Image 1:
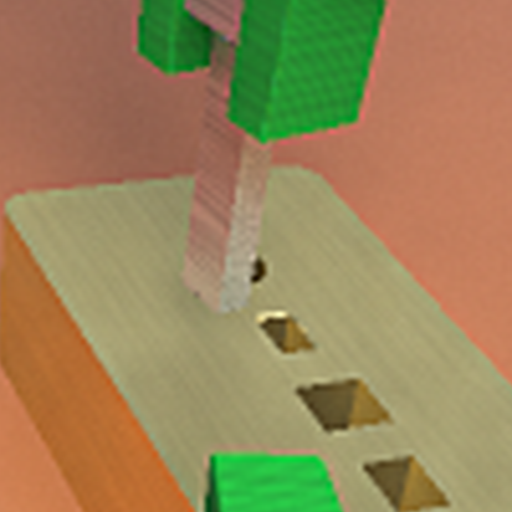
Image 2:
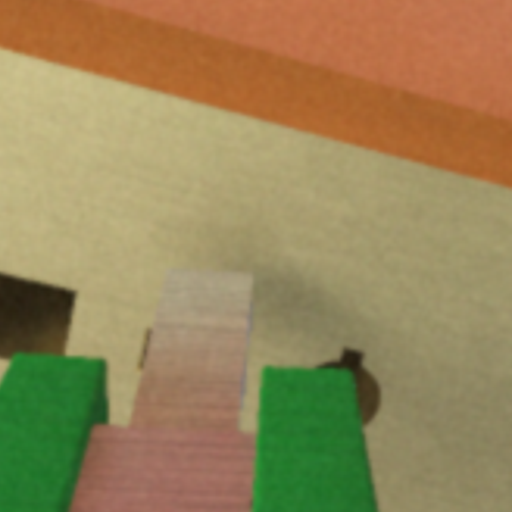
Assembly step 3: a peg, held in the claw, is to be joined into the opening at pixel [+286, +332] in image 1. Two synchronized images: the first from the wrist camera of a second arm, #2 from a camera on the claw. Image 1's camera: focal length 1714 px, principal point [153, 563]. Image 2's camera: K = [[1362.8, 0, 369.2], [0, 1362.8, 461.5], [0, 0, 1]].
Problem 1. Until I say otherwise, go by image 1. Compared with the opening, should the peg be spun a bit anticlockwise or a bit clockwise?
clockwise
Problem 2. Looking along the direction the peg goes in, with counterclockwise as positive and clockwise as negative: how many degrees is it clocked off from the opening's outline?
12°
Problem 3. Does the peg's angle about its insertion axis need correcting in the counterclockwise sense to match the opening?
No.
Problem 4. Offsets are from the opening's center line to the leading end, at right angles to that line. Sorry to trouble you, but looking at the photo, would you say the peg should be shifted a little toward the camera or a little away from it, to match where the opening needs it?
away
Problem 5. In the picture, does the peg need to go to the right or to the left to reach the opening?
It needs to go to the right.
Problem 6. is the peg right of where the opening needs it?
no
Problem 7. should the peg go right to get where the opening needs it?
yes
